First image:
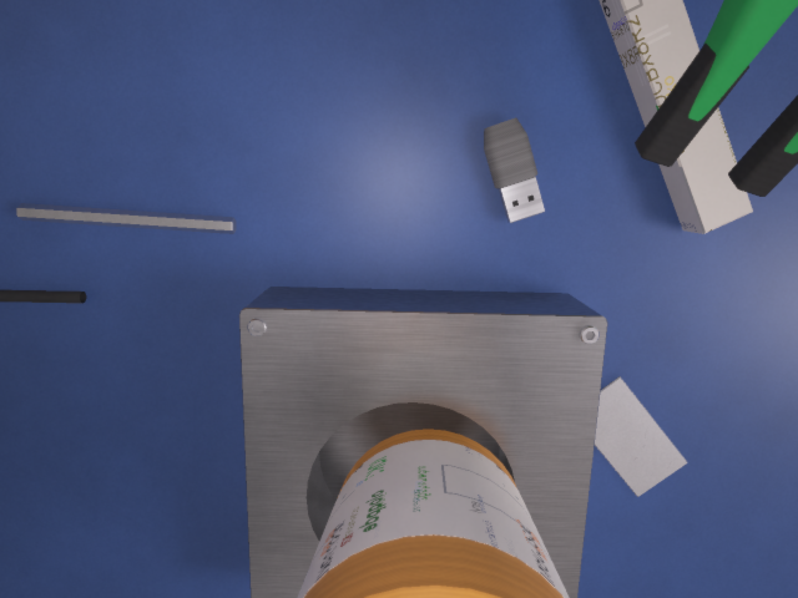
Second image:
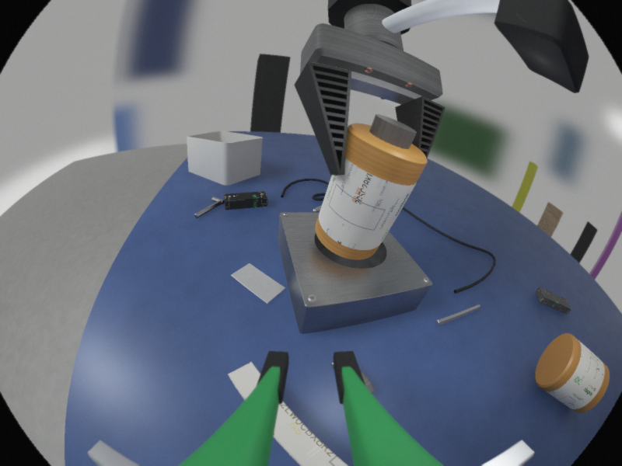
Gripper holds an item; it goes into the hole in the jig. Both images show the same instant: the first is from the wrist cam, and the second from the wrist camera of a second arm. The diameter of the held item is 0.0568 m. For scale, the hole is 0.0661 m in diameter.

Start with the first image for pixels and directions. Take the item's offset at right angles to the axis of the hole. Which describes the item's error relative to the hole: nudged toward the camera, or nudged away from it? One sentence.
It's nudged away from the camera.
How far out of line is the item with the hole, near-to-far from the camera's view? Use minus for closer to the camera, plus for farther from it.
+3 mm
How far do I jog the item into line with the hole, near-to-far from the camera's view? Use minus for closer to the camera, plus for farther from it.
-3 mm
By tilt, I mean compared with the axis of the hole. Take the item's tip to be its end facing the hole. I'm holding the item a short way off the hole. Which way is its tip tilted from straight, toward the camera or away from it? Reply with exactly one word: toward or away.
away
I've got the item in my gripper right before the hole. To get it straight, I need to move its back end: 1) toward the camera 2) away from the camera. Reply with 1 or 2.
2
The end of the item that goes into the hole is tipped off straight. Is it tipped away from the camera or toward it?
away
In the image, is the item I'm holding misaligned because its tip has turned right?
Yes
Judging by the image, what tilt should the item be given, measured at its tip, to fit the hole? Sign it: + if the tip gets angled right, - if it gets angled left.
-2°
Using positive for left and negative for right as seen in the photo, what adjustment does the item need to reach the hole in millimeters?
+5 mm
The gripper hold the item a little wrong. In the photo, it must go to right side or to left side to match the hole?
Left side
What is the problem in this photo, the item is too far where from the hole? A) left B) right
B
